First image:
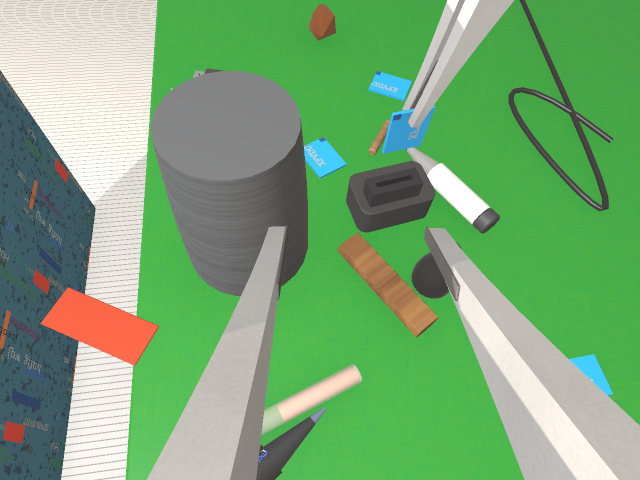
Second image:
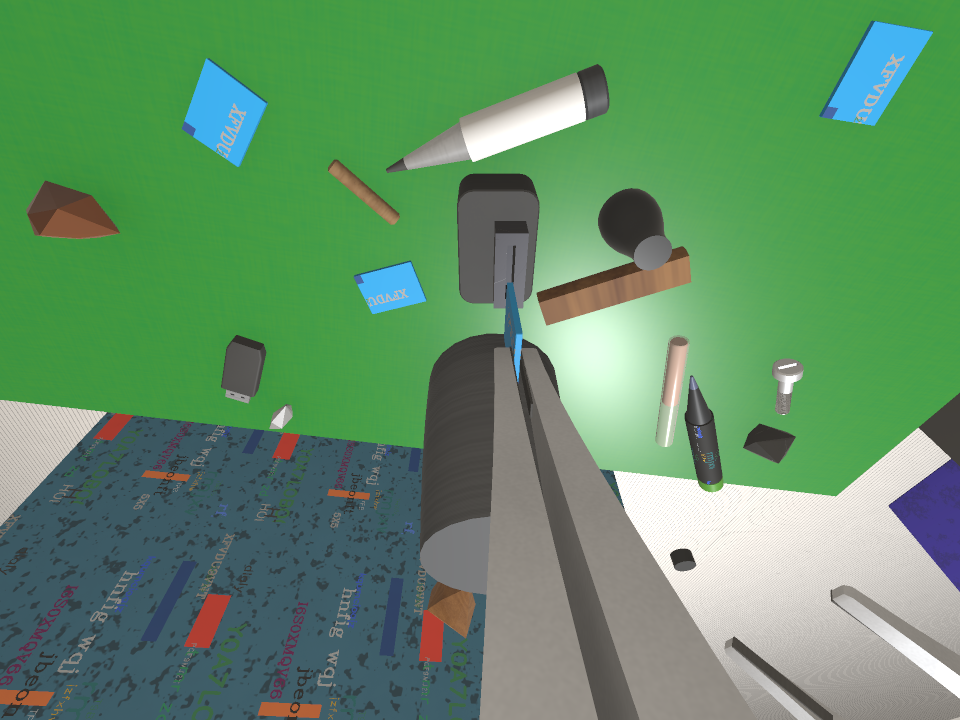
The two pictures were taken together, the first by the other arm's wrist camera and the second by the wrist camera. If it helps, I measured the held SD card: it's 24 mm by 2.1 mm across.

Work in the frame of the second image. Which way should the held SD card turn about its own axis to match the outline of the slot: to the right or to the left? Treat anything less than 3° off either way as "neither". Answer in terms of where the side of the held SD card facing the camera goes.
neither

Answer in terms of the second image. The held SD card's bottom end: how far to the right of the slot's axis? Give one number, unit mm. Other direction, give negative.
-2.4

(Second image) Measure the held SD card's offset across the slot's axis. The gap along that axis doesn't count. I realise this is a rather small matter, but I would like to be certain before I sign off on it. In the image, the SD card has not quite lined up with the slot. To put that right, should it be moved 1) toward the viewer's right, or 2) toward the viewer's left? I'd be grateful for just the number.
1

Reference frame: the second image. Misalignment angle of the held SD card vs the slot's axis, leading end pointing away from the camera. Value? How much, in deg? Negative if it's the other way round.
-1

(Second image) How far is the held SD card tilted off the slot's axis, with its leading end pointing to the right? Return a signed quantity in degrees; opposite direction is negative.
-2

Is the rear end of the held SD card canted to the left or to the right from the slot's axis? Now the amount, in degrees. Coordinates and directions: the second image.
2° right
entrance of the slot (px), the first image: x=394, y=181
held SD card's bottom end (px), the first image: x=401, y=148
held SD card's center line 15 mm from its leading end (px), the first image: x=406, y=131
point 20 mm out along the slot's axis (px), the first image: x=400, y=161
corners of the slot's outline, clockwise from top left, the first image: x=375, y=183, x=411, y=174, x=413, y=178, x=377, y=187
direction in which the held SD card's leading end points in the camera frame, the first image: [-0.05, 0.47, 0.88]
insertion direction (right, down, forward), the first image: [-0.04, 0.50, 0.87]
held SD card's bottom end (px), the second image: x=508, y=310
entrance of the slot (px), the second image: x=510, y=273
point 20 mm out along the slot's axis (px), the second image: x=513, y=297
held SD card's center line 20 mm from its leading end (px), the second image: x=513, y=342
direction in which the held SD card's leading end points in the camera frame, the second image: [-0.04, -0.63, 0.78]
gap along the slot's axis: 28.9 mm
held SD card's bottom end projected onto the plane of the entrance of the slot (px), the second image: x=504, y=274
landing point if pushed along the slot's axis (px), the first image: x=392, y=178
